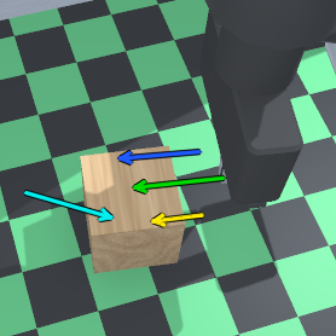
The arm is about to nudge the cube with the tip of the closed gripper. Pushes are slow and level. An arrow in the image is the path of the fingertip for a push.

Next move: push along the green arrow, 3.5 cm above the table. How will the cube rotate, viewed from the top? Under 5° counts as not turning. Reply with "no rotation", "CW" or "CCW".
CCW

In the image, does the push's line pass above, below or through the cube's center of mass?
Above it

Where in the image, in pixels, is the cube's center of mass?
(130, 211)

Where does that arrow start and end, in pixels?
From (223, 178) to (135, 187)
